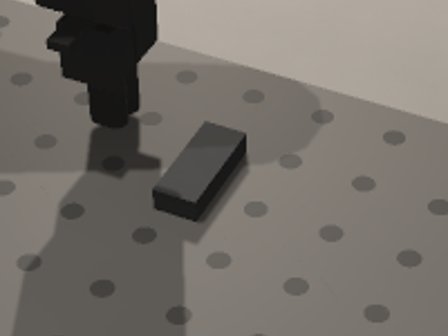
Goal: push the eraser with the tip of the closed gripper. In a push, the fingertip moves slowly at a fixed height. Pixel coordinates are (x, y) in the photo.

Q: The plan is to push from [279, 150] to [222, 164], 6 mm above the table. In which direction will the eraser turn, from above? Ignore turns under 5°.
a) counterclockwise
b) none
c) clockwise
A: a
